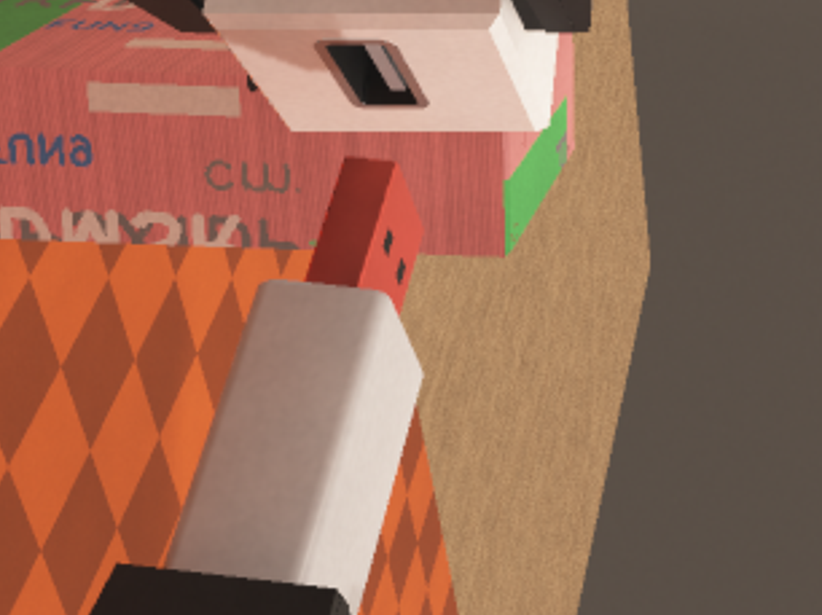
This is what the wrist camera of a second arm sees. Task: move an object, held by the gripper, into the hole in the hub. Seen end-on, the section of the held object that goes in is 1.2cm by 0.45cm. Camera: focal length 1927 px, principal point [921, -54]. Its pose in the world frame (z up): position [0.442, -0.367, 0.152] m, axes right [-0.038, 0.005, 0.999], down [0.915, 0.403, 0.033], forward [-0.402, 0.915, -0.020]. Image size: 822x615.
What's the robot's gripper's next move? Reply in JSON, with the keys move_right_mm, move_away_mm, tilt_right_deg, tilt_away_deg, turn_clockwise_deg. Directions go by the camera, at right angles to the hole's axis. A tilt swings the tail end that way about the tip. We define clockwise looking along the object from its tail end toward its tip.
{"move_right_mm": -2.4, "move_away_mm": 0.9, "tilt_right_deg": 8, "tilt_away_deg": 6, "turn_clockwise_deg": -1}
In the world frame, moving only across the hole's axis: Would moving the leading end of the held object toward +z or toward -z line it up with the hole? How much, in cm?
0.3 cm -z
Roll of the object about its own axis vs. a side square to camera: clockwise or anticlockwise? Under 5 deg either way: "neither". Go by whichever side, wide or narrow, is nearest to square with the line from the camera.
anticlockwise
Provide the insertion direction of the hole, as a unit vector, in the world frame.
[-1.00, 0.08, -0.04]
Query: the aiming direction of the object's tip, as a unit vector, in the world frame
[-0.97, 0.21, 0.07]
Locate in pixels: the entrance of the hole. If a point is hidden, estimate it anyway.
[373, 75]
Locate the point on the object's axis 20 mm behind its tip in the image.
[316, 420]
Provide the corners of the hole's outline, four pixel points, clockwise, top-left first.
[323, 44], [384, 44], [419, 104], [362, 104]
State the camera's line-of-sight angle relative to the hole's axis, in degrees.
67
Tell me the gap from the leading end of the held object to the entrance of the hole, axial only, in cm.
1.1
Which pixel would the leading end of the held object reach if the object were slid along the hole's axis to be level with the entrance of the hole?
[402, 74]
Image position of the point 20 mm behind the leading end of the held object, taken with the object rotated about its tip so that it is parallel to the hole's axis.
[352, 433]
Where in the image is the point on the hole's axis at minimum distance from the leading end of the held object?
[355, 193]
